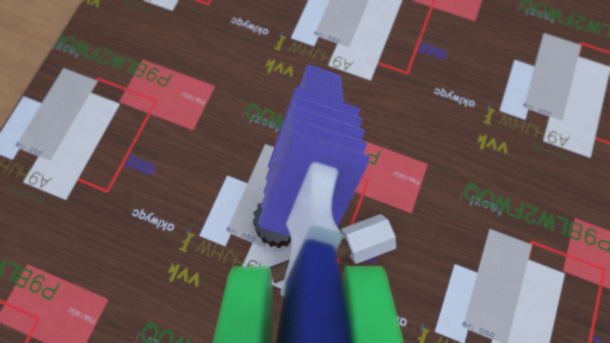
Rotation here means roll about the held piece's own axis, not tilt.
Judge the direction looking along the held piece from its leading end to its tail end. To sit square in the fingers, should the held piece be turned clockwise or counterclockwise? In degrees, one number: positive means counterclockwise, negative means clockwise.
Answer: -19
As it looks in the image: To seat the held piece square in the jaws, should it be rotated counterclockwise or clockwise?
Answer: Counterclockwise
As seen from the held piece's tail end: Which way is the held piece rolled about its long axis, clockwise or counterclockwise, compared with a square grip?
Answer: Clockwise
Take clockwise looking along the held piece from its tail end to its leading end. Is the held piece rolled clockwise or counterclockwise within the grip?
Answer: Clockwise
